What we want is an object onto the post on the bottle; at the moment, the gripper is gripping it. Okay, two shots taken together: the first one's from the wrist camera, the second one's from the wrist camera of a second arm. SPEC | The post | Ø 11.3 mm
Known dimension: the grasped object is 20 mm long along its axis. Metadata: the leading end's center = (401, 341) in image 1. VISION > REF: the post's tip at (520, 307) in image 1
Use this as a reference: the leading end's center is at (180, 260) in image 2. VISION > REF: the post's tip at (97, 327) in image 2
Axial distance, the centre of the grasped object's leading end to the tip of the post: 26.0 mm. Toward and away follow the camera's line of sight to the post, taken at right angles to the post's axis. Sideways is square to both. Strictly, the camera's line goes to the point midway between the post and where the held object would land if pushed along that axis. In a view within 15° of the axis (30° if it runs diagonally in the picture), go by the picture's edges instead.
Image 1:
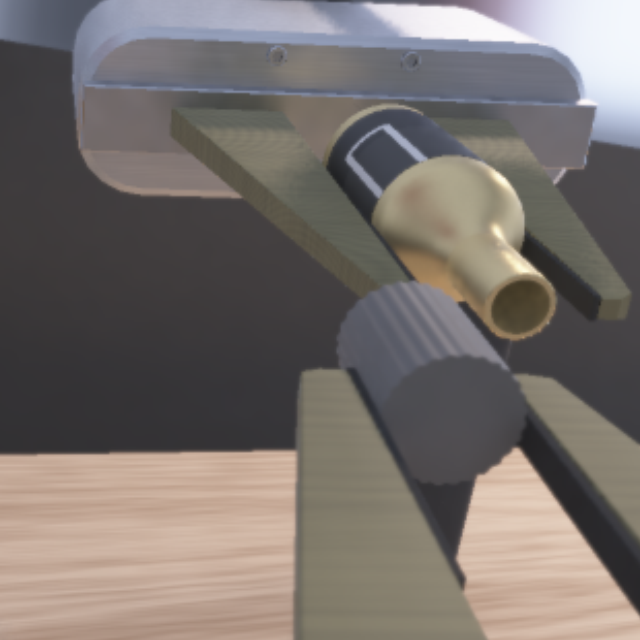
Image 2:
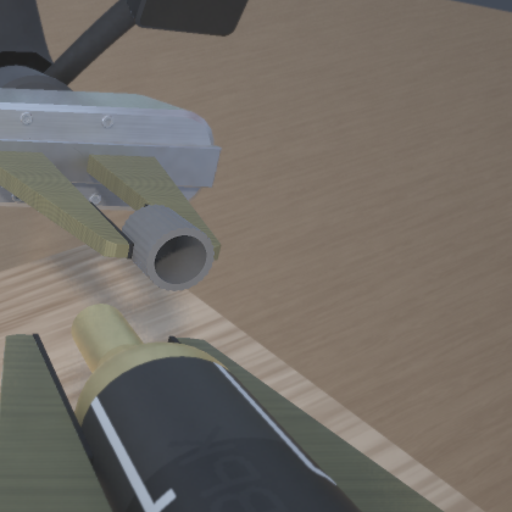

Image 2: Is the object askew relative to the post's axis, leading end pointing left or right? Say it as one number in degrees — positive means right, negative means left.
0

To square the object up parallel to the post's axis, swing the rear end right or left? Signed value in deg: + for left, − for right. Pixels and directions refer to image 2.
0

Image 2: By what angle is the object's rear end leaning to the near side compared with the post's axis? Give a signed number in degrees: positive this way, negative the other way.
-1

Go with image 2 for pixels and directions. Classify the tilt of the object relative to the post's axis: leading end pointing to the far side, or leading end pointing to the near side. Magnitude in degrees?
1° to the near side
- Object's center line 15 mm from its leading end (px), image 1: (437, 398)
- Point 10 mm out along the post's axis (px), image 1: (547, 335)
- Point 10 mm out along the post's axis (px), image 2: (84, 307)
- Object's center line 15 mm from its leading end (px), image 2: (157, 240)
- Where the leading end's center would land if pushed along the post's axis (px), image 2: (231, 304)
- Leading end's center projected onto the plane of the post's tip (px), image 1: (350, 265)
